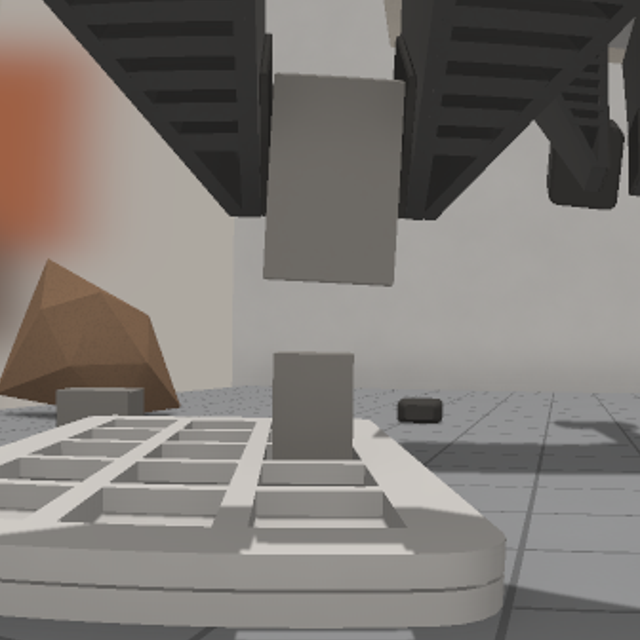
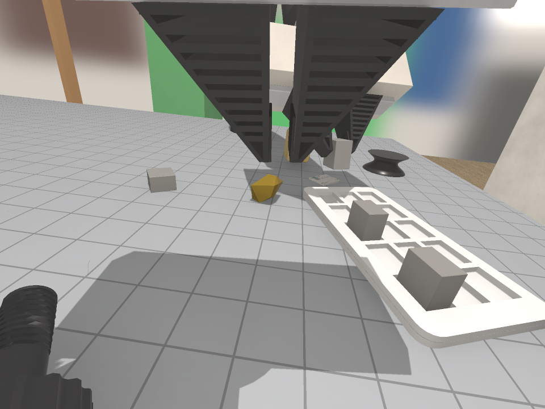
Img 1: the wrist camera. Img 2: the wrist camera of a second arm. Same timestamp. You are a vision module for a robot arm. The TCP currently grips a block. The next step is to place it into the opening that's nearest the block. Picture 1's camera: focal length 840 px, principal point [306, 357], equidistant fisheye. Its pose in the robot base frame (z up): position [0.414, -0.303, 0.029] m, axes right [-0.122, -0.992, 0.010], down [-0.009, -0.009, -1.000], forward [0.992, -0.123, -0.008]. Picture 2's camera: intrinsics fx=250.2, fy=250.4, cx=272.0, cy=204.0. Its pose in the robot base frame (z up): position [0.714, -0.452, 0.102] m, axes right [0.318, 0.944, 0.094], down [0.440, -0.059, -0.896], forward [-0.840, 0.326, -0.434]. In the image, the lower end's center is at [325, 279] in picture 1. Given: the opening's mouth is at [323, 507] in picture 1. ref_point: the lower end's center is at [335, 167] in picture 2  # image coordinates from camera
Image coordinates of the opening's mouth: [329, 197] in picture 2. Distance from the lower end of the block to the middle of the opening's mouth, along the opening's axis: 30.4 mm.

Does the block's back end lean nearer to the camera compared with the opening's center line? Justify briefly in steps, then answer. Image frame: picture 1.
If it were straight, the block would be seen about 95° from end-on
It's seen about 88° from end-on
Its back end leans 95 - 88 = 7° nearer to the camera, so its lower end points further from the camera
=> Yes

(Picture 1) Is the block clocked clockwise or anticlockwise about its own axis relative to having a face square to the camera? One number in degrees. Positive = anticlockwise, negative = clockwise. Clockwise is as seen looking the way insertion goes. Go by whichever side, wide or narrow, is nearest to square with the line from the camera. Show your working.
Across its lower end, its midline runs from [266, 275] to [383, 282]
Square to the camera, that would run from [266, 275] to [384, 282]
So it's rolled about 2° anticlockwise
=> +2
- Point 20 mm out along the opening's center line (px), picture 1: [325, 358]
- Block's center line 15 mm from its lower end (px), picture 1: [331, 165]
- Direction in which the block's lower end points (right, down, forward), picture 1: [-0.06, 0.99, 0.13]
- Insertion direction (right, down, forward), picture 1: [-0.01, 1.00, 0.01]
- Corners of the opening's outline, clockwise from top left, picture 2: [315, 191], [332, 191], [344, 203], [326, 203]
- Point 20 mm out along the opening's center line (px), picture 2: [333, 177]
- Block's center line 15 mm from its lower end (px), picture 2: [337, 150]
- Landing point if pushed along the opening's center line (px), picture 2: [329, 196]
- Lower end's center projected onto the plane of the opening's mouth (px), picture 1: [322, 508]
